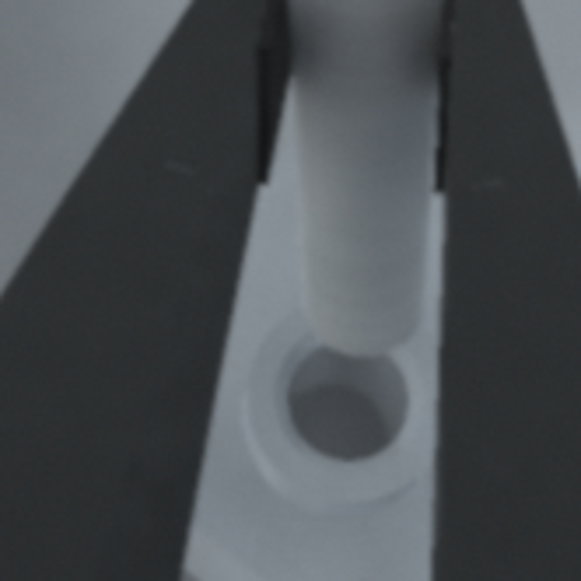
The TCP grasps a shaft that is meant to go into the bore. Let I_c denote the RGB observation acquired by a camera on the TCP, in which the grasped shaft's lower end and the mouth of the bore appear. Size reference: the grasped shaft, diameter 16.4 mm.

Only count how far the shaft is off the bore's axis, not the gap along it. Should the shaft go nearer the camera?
Yes
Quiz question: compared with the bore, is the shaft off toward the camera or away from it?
Away from it
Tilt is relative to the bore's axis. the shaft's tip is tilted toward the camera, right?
yes
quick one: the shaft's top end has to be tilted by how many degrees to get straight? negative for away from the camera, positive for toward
+11°
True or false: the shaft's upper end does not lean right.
true
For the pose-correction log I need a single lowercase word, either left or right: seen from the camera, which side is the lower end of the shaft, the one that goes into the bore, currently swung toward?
right
